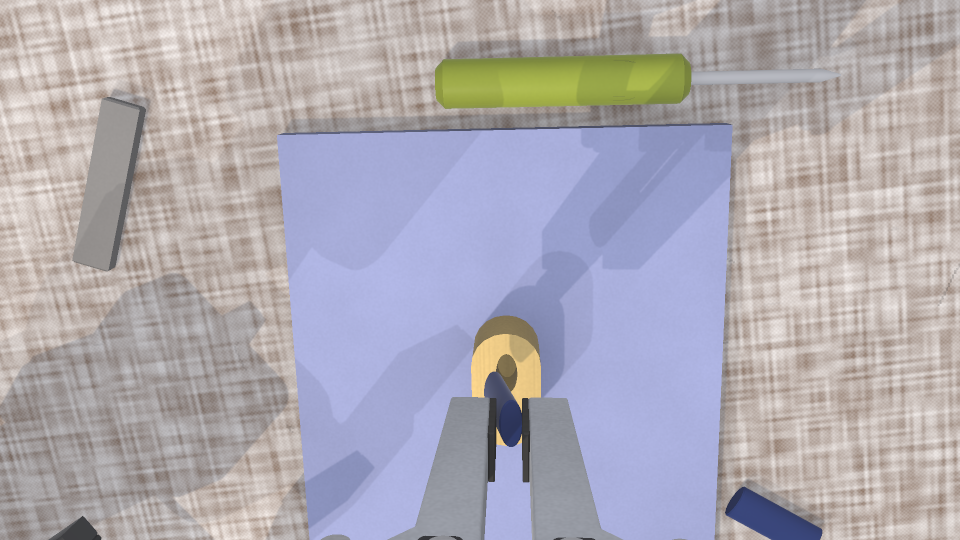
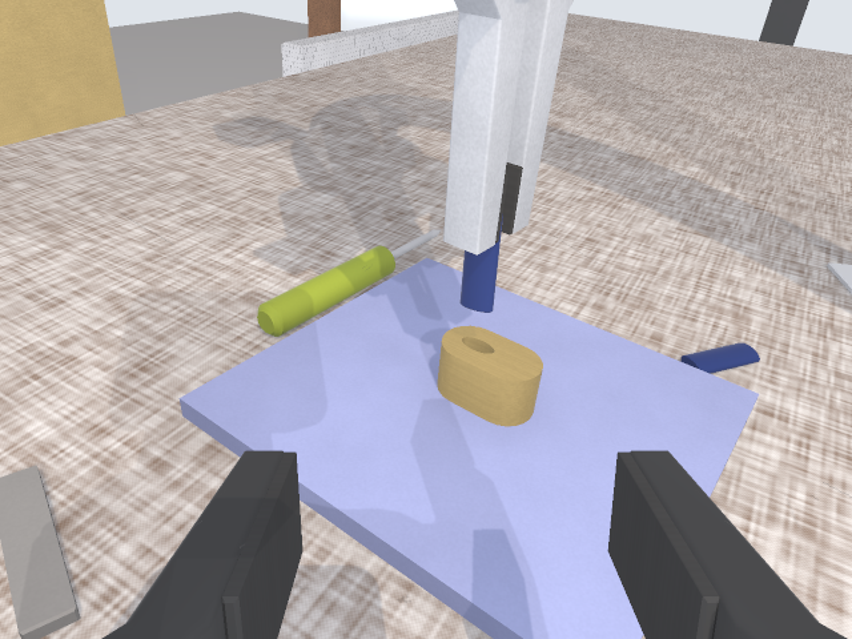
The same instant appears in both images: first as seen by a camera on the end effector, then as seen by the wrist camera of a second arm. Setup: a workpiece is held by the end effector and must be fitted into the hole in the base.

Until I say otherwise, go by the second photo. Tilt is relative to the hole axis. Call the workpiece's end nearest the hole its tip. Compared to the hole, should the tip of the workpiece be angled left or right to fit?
Left.
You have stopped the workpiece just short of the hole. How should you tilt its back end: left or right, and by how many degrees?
Right, 2°
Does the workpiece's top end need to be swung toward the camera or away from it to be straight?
The top end needs to be swung toward the camera.
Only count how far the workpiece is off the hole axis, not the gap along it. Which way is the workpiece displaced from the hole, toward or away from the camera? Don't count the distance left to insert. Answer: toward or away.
toward
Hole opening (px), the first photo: (506, 373)
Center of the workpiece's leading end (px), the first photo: (494, 391)
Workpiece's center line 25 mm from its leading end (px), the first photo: (510, 422)
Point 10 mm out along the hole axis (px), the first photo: (506, 388)
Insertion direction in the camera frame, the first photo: [0.04, -0.24, 0.97]
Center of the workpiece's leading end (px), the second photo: (476, 307)
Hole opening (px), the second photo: (477, 345)
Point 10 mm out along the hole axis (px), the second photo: (482, 315)
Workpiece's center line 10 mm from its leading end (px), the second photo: (479, 271)
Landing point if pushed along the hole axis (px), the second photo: (470, 348)
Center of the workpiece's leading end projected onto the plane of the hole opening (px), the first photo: (495, 371)
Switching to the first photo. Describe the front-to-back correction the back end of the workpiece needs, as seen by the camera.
Leaning away from the camera
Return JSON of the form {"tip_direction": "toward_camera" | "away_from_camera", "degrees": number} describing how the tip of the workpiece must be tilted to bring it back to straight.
{"tip_direction": "toward_camera", "degrees": 8}
